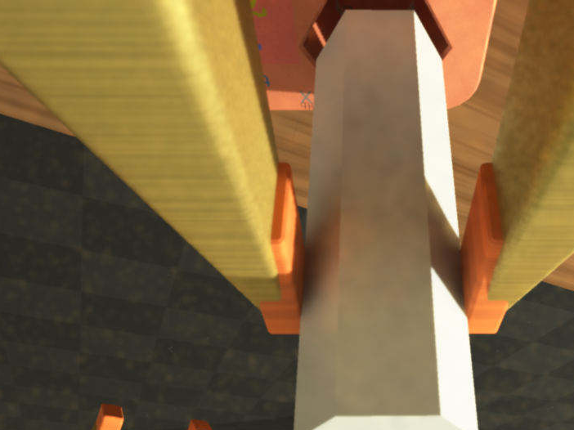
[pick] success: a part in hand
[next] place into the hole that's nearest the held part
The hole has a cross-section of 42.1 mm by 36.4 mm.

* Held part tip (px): [379, 59]
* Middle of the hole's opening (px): [375, 47]
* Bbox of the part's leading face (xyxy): [319, 9, 438, 102]
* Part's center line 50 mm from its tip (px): [381, 195]
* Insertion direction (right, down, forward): [-0.01, -0.87, 0.49]
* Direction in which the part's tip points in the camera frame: [-0.01, -0.87, 0.49]
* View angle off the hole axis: 38 deg
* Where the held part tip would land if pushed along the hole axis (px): [379, 54]
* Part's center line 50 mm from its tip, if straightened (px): [380, 196]
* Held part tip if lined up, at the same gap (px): [375, 52]
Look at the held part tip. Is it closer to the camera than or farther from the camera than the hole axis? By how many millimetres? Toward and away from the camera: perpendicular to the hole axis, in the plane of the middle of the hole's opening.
Farther, 2.4 mm
